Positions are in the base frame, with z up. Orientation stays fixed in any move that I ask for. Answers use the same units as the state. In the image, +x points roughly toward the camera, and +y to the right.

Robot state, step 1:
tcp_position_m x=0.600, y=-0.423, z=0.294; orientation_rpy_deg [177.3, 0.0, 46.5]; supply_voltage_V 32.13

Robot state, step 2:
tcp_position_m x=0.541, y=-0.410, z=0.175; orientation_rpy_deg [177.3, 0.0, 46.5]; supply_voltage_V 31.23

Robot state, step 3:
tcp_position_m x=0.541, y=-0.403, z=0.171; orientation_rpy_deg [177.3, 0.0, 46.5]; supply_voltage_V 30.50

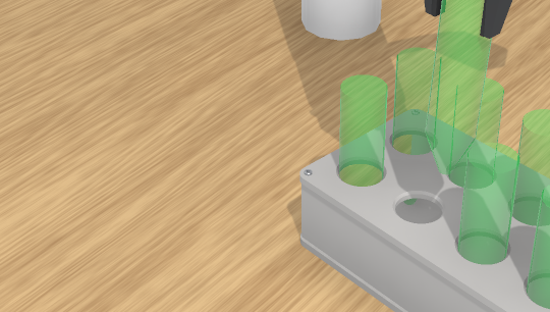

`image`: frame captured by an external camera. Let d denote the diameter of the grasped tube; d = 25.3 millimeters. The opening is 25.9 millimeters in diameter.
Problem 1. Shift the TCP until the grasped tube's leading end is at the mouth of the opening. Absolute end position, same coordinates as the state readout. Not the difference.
x=0.525, y=-0.413, z=0.135
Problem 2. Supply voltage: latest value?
30.50 V
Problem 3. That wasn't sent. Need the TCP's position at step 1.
x=0.600, y=-0.423, z=0.294
